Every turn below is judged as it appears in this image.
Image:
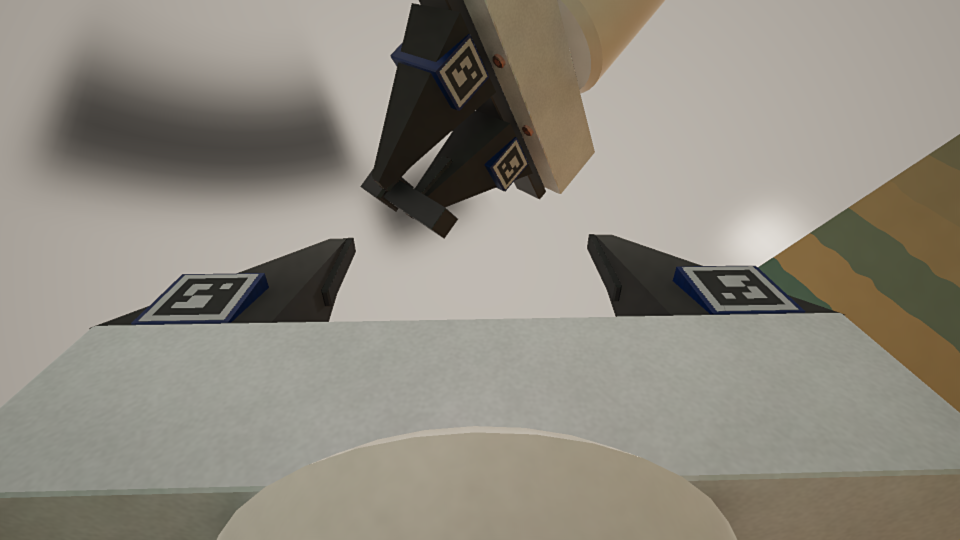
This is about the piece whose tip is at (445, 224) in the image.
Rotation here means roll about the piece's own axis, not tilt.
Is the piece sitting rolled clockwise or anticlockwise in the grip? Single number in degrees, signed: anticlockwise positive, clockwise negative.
8
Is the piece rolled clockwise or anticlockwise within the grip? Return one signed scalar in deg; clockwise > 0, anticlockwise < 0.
-8
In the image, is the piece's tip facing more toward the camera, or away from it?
Toward
